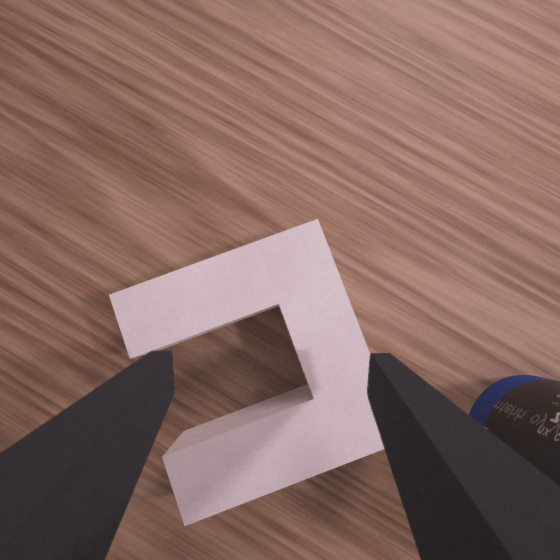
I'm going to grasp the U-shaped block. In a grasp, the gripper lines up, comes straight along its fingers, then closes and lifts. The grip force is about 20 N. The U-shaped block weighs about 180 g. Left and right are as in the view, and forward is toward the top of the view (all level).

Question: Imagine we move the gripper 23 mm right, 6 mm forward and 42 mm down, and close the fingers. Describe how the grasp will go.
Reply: It's held firmly, and lifts cleanly.
